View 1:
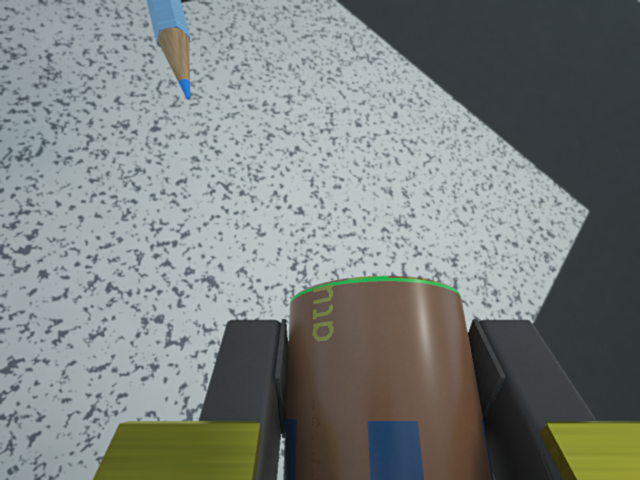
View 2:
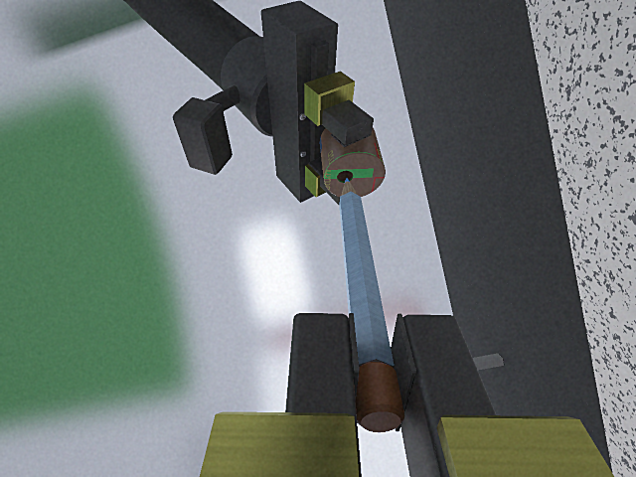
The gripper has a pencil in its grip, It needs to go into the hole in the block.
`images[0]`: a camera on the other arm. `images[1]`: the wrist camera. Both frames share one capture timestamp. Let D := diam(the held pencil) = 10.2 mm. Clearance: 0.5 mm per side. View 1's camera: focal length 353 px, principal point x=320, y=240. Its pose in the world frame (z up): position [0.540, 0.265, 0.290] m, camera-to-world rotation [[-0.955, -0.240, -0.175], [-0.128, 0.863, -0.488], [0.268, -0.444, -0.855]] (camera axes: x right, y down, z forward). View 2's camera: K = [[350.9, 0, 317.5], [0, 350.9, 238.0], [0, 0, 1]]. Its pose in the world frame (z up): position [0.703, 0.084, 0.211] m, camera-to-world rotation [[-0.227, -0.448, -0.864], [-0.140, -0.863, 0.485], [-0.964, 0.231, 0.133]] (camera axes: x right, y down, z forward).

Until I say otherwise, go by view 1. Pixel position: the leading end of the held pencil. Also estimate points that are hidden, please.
x=188, y=98
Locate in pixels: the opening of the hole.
x=371, y=294
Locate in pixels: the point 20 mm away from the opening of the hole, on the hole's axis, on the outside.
x=366, y=220
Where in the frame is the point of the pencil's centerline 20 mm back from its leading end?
x=175, y=47
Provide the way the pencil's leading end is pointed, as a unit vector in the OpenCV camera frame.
[0.32, 0.89, -0.33]
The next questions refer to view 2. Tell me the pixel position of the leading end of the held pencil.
x=346, y=179
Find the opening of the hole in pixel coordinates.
x=345, y=176
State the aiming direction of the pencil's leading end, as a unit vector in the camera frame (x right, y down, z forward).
[0.01, -0.57, 0.82]
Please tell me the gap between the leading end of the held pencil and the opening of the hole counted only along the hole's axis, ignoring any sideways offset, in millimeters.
53.4
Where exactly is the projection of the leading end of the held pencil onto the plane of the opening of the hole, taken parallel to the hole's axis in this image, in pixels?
x=335, y=113
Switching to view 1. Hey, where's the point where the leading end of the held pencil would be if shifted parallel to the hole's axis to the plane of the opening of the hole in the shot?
x=148, y=281
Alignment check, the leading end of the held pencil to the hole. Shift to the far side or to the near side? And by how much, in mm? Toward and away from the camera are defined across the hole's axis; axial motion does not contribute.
2.0 mm to the far side
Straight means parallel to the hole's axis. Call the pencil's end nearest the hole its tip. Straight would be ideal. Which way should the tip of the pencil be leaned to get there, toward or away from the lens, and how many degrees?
Toward the lens, 2°
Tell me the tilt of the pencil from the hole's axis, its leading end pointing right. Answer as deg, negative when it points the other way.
+19
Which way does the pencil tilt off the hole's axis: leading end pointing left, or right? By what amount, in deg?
19° right
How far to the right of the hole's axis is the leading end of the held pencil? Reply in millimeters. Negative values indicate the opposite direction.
-49.8
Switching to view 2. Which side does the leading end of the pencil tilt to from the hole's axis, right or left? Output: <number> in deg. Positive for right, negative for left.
+1
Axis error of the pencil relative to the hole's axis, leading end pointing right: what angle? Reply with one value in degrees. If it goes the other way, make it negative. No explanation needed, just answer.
+1
